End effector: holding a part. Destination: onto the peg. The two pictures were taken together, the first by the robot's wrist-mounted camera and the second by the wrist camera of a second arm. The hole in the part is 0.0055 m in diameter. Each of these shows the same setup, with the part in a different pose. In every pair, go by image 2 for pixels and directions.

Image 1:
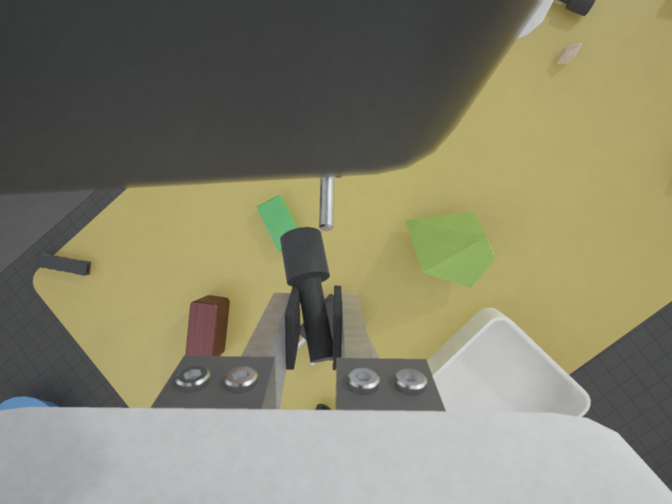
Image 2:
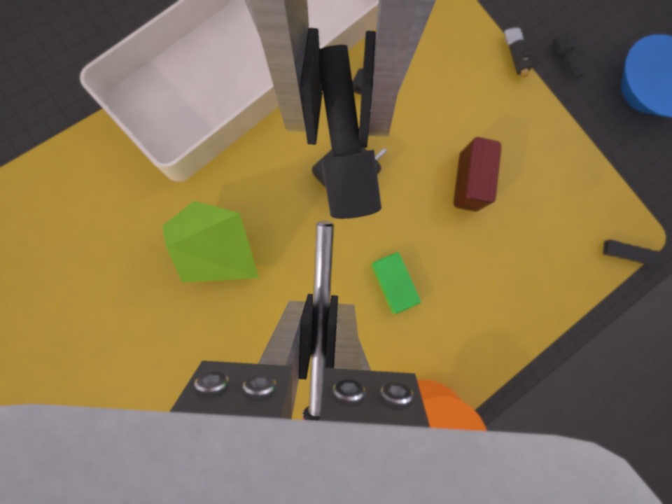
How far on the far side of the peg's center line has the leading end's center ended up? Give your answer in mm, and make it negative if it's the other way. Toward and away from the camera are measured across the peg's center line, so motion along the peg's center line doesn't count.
-2.5
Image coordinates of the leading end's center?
x=356, y=212

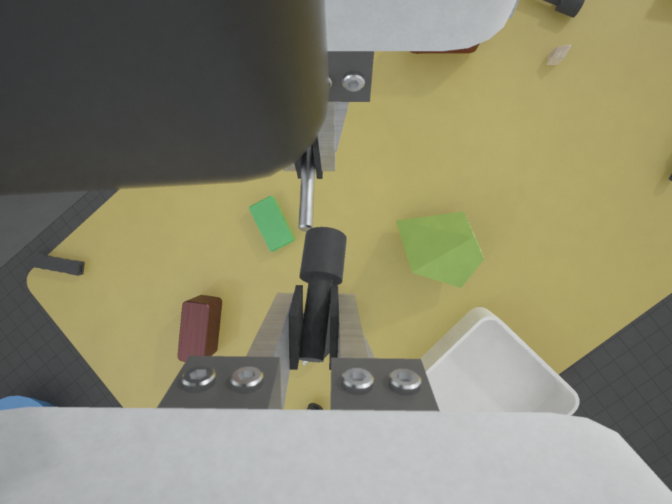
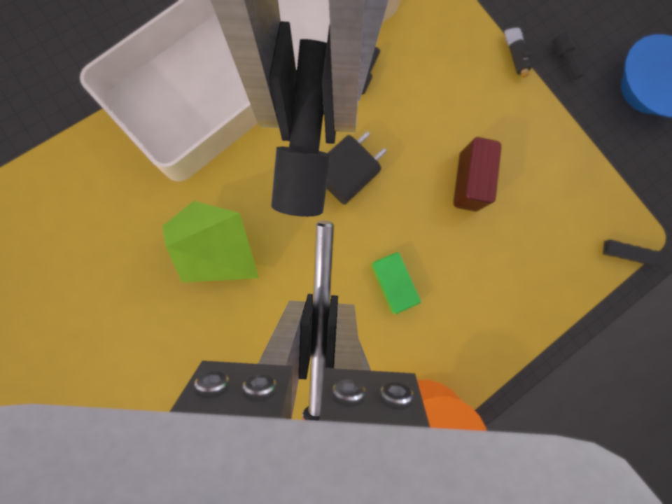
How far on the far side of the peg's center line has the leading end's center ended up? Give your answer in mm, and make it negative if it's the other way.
-2.5
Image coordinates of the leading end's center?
x=297, y=209

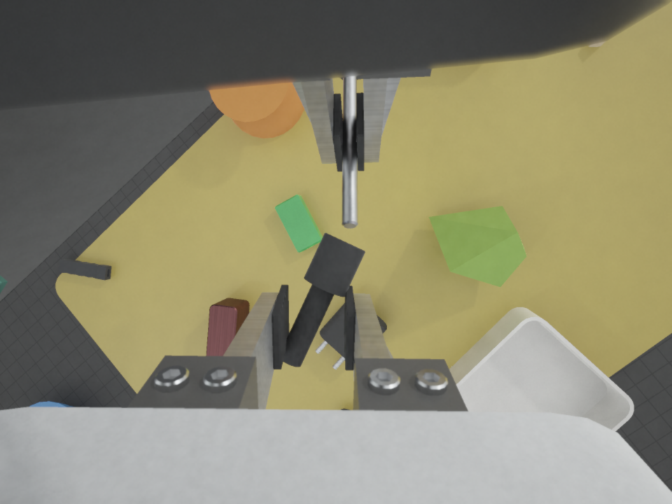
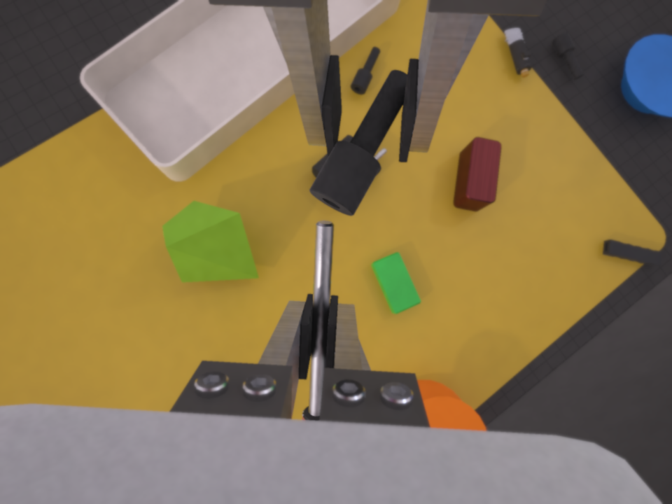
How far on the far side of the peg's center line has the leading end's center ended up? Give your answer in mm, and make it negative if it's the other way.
-0.3
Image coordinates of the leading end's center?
x=331, y=203

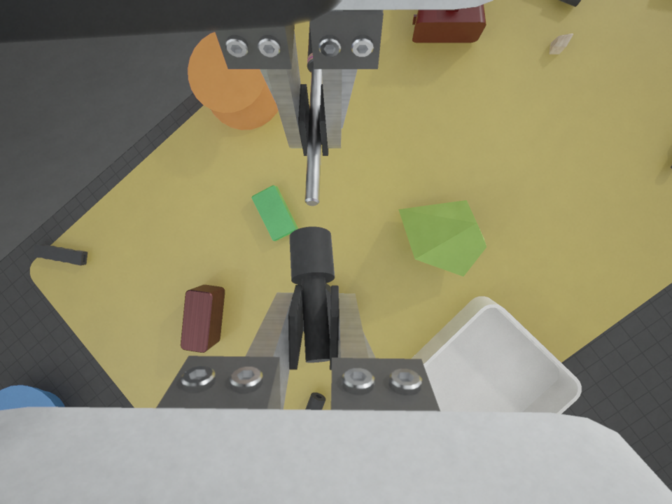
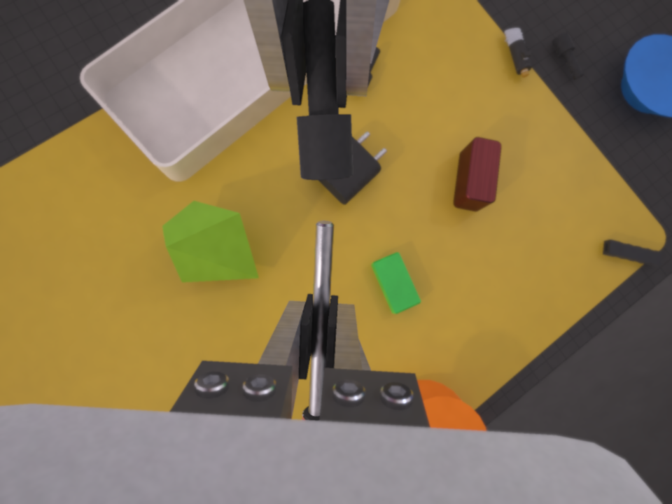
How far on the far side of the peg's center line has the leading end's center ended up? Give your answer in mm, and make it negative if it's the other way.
-1.4
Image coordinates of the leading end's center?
x=327, y=176
